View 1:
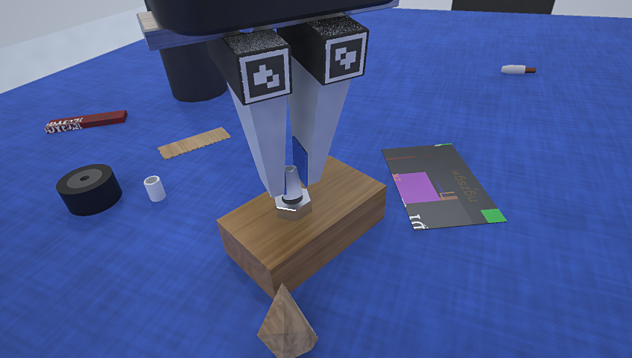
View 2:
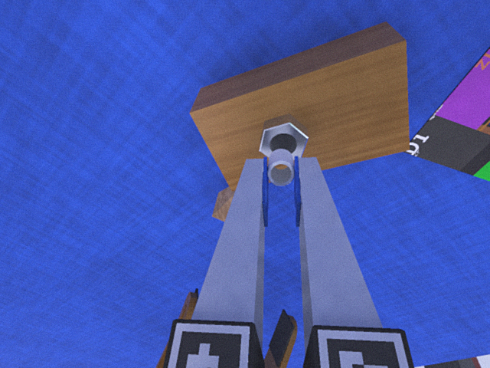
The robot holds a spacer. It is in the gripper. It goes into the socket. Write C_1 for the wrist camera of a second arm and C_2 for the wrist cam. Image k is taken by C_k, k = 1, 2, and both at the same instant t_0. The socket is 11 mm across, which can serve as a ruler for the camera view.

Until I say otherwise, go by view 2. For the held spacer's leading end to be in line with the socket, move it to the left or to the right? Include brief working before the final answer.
Leading end at [280, 160], socket at [283, 145]
Gap along the axis ≈ 4.8 mm
Pushed straight in, it lands at [280, 153]
Its miss has a component of 2.6 px to the left
Scale that way ≈ 2.48 px/mm
Offset = 2.6 / 2.48 = 1.0 mm
Answer: Right
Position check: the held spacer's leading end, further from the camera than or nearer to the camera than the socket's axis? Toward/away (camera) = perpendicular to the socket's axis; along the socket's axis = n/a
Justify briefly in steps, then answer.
View 2: leading end at [280, 160], socket at [283, 145]
View 1: leading end at [293, 195], socket at [292, 197]
Let g be the gap along the axis, d the offset away from view 2's camera, and s the offset to the right in view 2
s ≈ -1.0 mm
In view 2 it looks 6.1 mm out along the axis: 0.56 g + 0.83 d + 0.01 s = 6.1
In view 1 it looks 1.1 mm out along the axis: 0.77 g - 0.6 d + 0.22 s = 1.1
Solving: g = 4.9 mm, d = 4.1 mm
Answer: Further
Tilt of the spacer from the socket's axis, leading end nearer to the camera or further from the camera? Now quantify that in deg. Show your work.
Leading end at [280, 160]
10 mm back along its center line: [280, 169]
If it were straight, that would be at [281, 176]
The difference has a component of 6.2 px nearer to the camera
At about 2.09 px/mm, that's 6.2 / 2.09 = 3.0 mm
Its back end leans asin(3.0 / 10) = 17° that way, so its leading end points further from the camera
Answer: 17° further
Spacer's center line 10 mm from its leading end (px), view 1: [288, 176]
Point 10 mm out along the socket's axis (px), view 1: [290, 182]
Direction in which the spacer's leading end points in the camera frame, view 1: [0.18, 0.92, 0.35]
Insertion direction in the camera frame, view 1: [0.04, 0.81, 0.59]
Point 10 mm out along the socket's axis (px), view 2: [283, 159]
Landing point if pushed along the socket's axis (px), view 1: [293, 202]
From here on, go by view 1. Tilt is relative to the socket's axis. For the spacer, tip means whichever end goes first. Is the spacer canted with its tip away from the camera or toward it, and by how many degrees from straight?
Tip toward the camera, 16°
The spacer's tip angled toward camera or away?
toward
